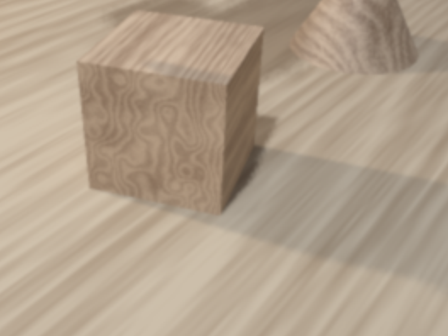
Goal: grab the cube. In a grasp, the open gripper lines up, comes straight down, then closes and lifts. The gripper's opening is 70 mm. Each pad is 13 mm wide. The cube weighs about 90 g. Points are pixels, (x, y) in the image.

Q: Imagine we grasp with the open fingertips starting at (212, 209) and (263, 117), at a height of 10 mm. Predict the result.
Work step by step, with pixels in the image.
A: Way in: clear.
The fingers overlap it by 43 mm from their tips.
Width at the pads: 52 mm
Once gripped, the pads press on it head-on.
Weight: about 90 g
Center of mass: (176, 108), 26 mm horizontally from the middle of where it's gripped
The pads can hold that.
Answer: It's held firmly, and lifts cleanly.
